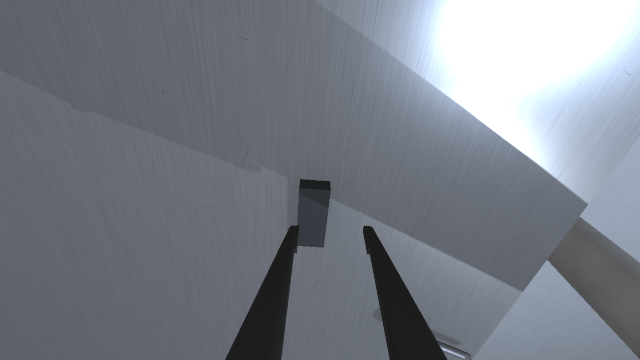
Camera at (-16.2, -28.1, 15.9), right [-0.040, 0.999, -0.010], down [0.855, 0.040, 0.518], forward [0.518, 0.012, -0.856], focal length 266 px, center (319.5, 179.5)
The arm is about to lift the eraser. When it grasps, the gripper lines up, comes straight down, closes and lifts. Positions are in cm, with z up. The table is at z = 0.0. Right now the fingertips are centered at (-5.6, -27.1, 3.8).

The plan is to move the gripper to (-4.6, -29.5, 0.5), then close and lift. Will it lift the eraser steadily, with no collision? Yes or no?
No
